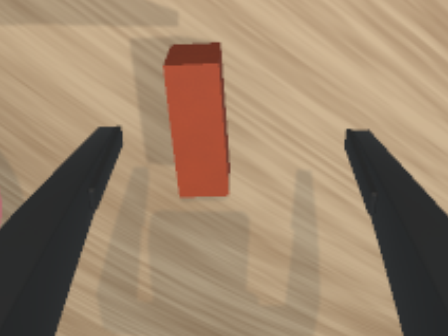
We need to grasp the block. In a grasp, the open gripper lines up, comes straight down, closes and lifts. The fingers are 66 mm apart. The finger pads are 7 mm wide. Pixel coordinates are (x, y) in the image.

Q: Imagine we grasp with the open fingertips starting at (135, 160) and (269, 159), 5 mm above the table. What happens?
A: It's held firmly, and lifts cleanly.
